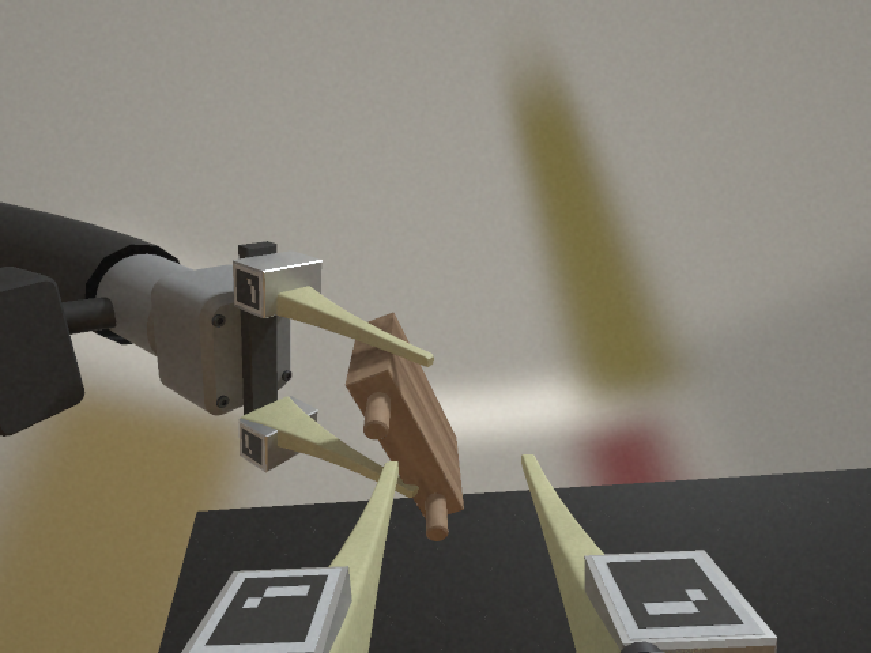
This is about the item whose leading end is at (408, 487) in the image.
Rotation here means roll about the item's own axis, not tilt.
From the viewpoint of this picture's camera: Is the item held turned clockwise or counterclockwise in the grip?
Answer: Counterclockwise
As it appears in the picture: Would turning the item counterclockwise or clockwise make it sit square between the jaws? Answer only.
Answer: Clockwise
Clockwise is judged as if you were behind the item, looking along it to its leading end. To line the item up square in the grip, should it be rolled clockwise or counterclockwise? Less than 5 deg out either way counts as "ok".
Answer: Counterclockwise
